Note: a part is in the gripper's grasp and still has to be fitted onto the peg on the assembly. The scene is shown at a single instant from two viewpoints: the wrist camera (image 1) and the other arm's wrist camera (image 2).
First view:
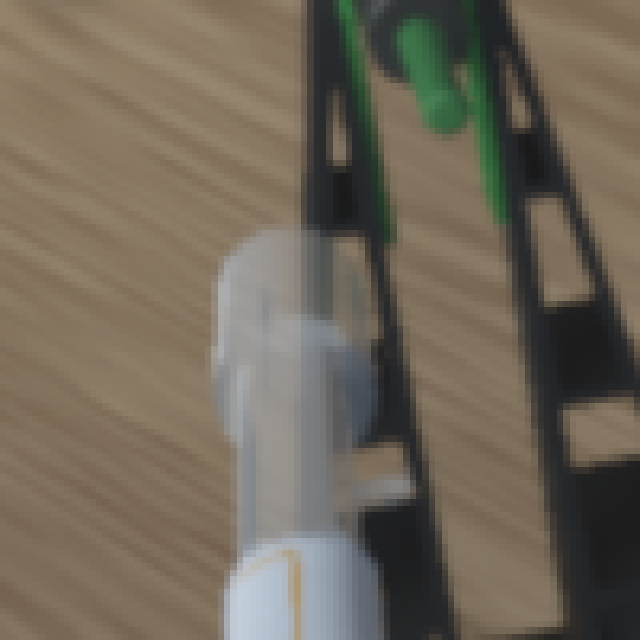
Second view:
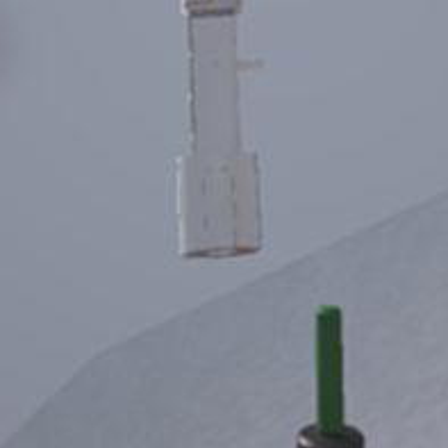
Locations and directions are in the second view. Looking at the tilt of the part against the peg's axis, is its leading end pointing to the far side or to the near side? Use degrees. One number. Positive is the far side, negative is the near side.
-1
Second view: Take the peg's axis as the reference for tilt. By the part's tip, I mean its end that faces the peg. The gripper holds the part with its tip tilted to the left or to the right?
The tip is tilted to the right.
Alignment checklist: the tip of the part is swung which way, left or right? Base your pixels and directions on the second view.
right
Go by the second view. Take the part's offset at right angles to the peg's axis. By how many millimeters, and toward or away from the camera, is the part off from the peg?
10 mm toward the camera.
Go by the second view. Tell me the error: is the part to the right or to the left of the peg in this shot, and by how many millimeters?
To the left, 19 millimeters
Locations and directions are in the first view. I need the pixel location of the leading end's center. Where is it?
(291, 298)
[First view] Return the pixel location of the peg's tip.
(448, 115)
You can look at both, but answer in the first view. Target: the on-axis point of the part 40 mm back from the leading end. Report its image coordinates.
(302, 560)
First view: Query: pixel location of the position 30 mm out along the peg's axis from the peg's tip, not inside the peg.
(501, 262)
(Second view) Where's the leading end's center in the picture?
(221, 252)
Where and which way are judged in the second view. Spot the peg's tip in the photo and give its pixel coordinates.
(328, 306)
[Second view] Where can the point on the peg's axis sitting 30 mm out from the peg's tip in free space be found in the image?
(325, 139)
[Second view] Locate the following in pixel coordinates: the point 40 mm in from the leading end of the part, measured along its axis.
(213, 28)
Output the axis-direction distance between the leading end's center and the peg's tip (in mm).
11 mm
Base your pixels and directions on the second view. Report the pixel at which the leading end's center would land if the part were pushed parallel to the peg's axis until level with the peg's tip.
(220, 318)
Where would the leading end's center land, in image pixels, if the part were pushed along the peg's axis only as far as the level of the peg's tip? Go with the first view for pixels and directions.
(282, 245)
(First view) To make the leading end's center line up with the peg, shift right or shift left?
Right
